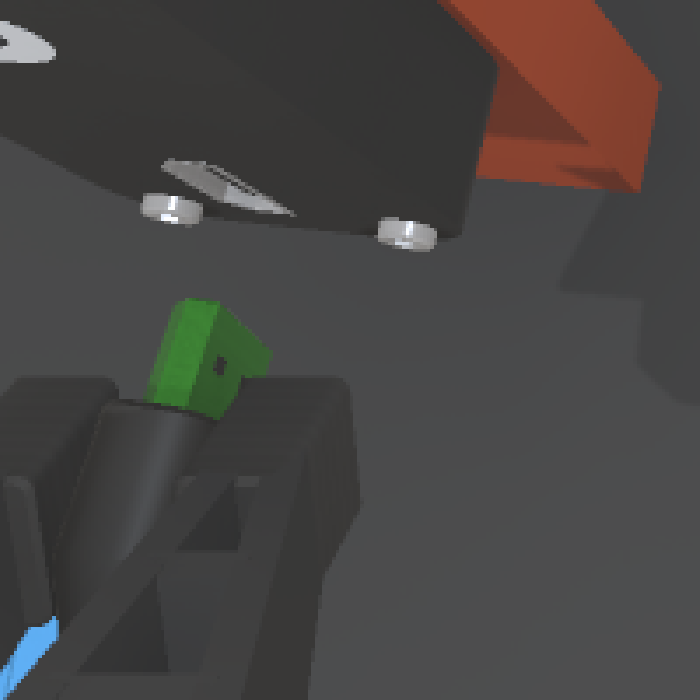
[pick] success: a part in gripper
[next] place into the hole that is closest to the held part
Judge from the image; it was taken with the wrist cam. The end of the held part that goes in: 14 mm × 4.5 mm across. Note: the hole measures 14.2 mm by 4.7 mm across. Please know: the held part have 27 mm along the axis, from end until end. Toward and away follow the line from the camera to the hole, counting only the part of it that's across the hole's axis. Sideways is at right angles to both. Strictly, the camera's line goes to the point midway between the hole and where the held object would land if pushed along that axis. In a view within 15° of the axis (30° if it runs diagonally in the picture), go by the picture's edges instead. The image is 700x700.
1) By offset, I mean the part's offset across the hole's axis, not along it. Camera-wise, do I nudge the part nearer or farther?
nearer

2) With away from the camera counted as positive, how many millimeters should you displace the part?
-5.4 mm

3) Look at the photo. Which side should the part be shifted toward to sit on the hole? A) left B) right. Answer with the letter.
A

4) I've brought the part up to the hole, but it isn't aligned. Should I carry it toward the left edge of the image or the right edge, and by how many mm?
The left edge, 2.7 mm

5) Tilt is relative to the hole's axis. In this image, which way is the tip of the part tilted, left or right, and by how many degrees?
Right, 3 degrees

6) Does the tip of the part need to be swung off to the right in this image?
No.

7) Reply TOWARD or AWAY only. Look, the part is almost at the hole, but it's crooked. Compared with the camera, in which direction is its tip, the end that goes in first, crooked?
AWAY
